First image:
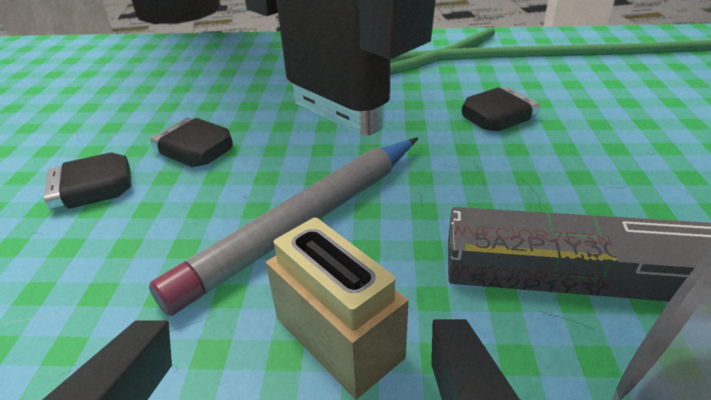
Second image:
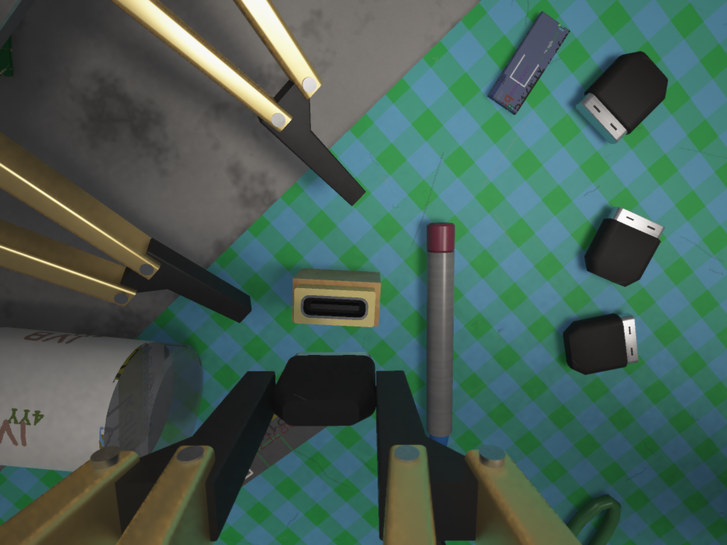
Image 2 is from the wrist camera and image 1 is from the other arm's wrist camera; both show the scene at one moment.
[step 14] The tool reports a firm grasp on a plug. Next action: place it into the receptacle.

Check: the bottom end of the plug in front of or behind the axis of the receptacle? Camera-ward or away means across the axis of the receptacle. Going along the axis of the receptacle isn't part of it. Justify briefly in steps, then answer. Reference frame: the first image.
The first image: leading end at (337, 113), receptacle at (331, 258)
The second image: leading end at (332, 361), receptacle at (334, 307)
Let g be the gap along the axis, d the offset away from the first image's camera, and s the offset to the right in the first image
s ≈ 4.1 mm
In the first image it looks 33.6 mm out along the axis: 0.71 g + 0.7 d - 0.01 s = 33.6
In the second image it looks 5.1 mm across the axis (right is positive): 0.93 d - 0.37 s = 5.1
Solving: g = 40.4 mm, d = 7.1 mm
Final answer: behind
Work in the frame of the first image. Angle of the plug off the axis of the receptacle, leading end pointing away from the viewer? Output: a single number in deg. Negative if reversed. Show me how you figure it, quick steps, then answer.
Leading end at (337, 113)
20 mm back along its center line: (332, 28)
If it were straight, that would be at (332, 28)
The difference has a component of 0.0 px toward the viewer
At about 1.64 px/mm, that's 0.0 / 1.64 = 0.0 mm
Its rear end leans asin(0.0 / 20) = 0° that way
Final answer: 0
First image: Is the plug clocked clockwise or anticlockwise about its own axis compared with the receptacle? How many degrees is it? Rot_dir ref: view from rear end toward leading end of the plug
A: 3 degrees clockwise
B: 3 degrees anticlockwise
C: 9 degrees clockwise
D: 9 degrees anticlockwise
B
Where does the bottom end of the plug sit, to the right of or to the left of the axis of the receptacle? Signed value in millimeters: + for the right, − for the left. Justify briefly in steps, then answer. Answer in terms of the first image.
Leading end at (337, 113), receptacle at (331, 258)
Gap along the axis ≈ 40.2 mm
Pushed straight in, it lands at (345, 240)
Its miss has a component of 14.9 px to the right
Scale that way ≈ 3.6 px/mm
Offset = 14.9 / 3.6 = 4.1 mm
Final answer: 4.1
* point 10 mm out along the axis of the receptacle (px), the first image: (329, 231)
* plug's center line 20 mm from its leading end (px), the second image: (326, 389)
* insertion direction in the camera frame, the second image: [0.00, -0.18, 0.98]
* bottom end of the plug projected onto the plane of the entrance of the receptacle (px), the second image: (341, 325)
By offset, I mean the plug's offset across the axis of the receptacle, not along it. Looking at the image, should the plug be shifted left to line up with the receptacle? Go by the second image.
Yes
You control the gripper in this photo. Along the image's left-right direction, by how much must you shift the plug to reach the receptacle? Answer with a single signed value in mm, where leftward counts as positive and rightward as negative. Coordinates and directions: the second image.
+4.8 mm
